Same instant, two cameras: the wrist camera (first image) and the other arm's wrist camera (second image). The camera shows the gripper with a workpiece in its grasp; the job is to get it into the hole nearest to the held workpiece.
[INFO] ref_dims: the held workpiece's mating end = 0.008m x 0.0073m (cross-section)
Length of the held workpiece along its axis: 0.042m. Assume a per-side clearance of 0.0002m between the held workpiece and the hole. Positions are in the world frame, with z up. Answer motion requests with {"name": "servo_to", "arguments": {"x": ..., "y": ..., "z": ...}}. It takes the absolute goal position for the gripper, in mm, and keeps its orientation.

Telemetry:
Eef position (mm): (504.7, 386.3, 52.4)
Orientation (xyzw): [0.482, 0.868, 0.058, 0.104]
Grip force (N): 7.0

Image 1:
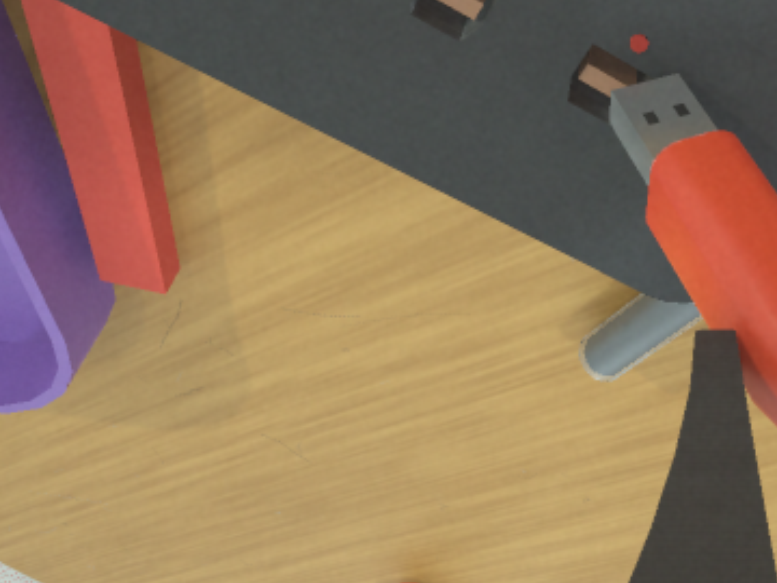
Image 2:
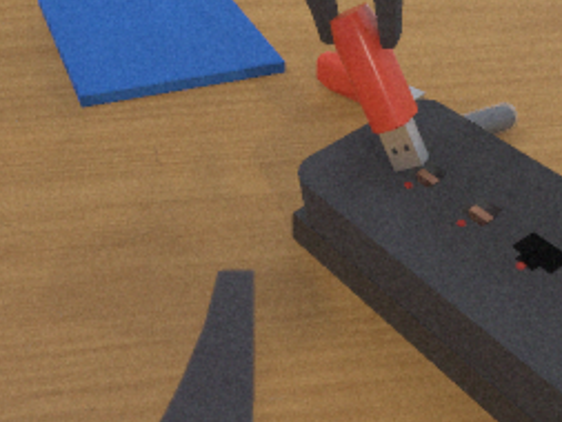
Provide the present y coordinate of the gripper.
386.3 mm

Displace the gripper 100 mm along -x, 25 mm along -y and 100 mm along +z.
{"name": "servo_to", "arguments": {"x": 404.7, "y": 361.3, "z": 152.4}}
